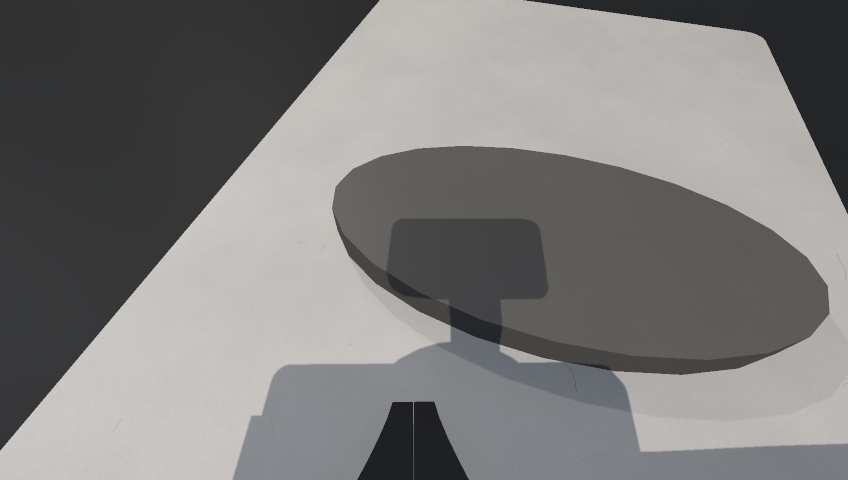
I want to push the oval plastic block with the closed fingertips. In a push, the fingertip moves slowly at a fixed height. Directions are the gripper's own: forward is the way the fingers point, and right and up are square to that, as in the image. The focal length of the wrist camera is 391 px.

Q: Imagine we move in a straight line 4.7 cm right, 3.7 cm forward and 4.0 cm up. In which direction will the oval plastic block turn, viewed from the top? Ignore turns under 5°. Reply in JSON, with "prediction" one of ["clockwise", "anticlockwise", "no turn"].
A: {"prediction": "no turn"}

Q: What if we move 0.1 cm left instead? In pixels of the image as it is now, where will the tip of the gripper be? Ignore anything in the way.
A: (407, 426)

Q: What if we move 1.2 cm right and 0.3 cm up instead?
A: (461, 414)

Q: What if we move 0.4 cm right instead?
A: (428, 425)
